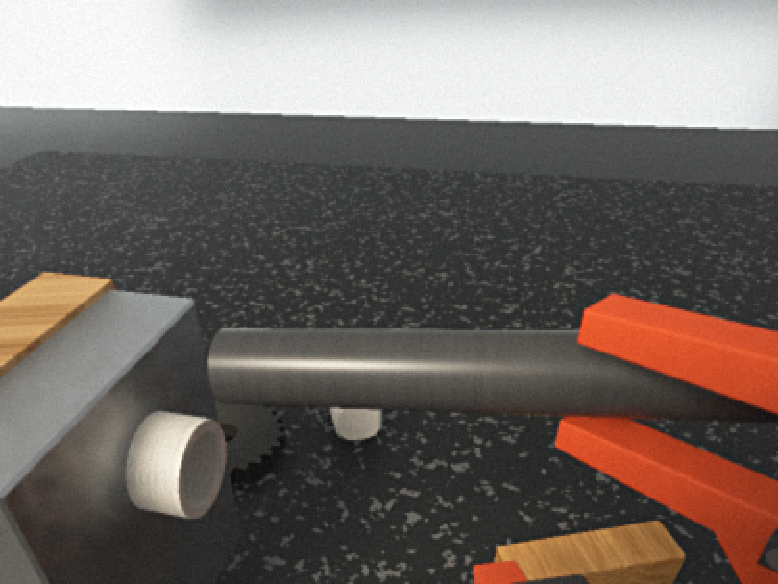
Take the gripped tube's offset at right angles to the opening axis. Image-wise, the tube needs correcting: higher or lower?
Lower
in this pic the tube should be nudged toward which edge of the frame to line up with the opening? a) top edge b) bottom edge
b
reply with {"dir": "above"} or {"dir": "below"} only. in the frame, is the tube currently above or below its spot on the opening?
{"dir": "above"}
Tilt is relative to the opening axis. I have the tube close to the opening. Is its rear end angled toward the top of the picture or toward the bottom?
Top
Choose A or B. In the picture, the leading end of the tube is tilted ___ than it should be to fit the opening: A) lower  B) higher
A
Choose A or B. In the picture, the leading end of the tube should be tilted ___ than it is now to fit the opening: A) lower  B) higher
B
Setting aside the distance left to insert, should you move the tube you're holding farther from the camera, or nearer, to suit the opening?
Farther
